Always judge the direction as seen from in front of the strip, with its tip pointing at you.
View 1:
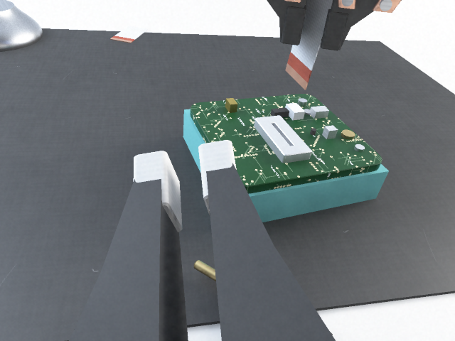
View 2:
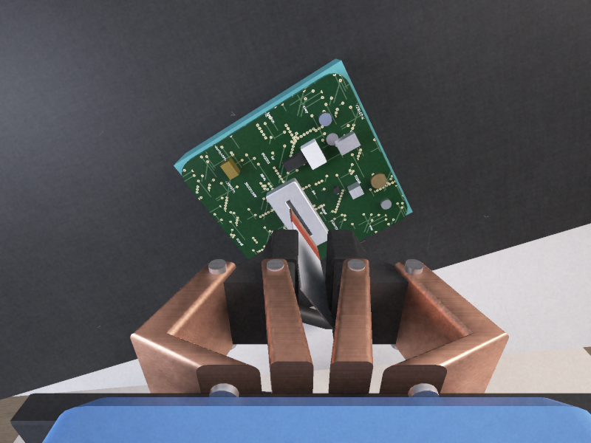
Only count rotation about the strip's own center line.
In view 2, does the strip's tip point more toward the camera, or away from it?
away

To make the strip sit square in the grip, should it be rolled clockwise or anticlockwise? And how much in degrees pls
30° anticlockwise
